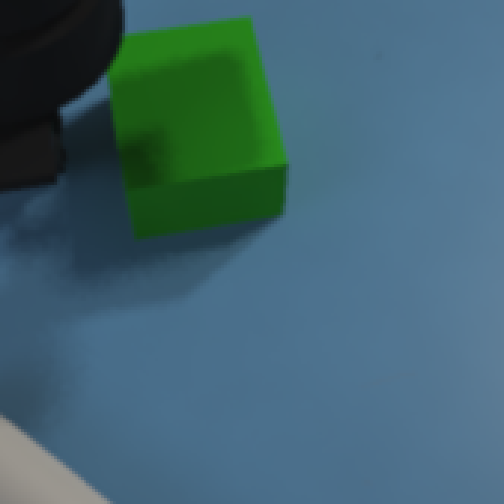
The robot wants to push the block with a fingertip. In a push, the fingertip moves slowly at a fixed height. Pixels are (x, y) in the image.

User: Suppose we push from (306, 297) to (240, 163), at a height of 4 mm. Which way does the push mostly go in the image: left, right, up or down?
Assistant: up

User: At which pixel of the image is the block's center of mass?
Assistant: (193, 126)

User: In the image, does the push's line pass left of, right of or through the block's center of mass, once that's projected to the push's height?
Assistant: Right of it

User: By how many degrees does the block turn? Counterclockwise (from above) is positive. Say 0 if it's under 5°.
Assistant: 35
